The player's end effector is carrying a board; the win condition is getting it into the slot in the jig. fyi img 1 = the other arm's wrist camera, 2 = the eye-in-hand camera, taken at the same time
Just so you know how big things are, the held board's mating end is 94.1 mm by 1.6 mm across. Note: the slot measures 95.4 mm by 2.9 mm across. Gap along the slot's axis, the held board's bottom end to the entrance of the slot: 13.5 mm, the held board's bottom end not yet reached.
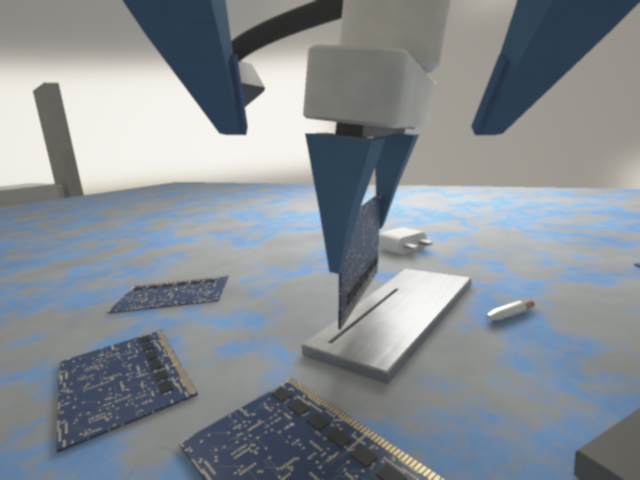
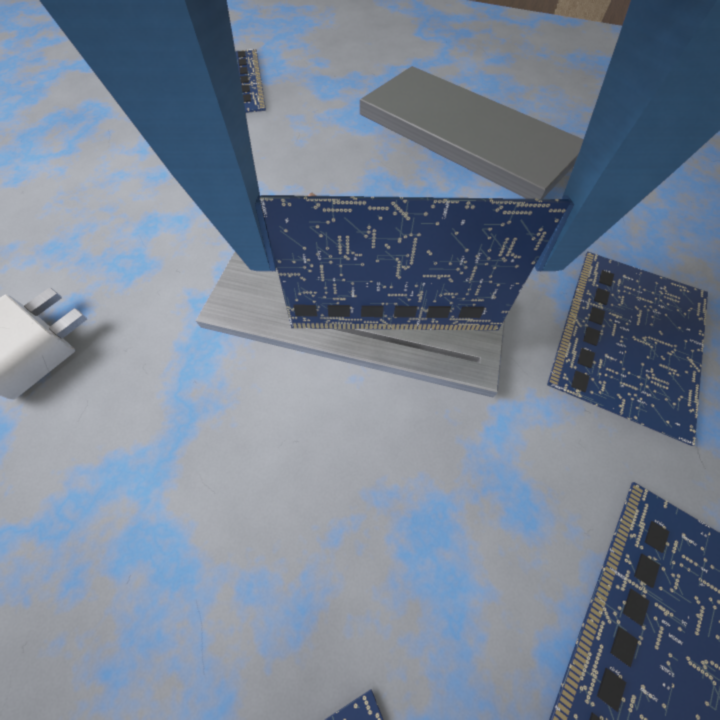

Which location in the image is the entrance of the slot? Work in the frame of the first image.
[367, 312]
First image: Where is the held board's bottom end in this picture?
[360, 296]
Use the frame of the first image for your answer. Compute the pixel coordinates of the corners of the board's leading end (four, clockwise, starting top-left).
[374, 273], [376, 273], [341, 328], [339, 327]
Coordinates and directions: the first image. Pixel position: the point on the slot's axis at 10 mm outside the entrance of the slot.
[367, 298]
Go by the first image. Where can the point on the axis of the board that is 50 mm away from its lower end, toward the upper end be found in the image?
[362, 226]
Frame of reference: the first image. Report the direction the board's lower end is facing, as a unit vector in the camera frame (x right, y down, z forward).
[0.01, 0.96, 0.28]
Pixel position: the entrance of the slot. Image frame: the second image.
[382, 337]
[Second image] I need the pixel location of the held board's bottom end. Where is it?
[395, 328]
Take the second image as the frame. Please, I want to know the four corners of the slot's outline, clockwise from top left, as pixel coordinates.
[294, 315], [477, 356], [477, 362], [292, 319]
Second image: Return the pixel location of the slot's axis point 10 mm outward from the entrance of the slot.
[383, 326]
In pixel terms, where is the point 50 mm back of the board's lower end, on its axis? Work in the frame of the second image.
[409, 237]
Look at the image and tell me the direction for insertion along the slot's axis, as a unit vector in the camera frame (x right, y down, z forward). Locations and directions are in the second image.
[0.00, 0.45, 0.89]
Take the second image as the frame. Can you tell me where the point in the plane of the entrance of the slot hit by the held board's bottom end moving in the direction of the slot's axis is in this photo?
[392, 343]
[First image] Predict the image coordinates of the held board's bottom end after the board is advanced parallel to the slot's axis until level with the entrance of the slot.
[362, 314]
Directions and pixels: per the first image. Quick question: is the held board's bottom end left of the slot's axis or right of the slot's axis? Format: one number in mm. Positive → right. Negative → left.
-4.2
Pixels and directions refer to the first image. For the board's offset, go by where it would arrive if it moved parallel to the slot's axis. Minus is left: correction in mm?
4.2 mm
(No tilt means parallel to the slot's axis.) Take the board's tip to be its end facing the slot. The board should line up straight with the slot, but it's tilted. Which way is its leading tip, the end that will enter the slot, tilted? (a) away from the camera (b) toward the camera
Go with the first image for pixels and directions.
a
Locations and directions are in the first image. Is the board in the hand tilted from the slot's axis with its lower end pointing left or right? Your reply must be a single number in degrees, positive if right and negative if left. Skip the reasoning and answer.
-5.0
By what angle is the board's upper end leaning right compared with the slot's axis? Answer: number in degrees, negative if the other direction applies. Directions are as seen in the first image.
5.0
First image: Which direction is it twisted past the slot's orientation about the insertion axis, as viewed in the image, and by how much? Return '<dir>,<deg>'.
counterclockwise,14.9
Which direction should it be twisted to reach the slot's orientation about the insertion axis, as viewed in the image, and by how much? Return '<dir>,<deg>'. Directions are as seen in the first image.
clockwise,14.9
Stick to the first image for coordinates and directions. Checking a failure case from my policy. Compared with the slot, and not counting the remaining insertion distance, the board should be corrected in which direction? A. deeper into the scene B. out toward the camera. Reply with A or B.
A
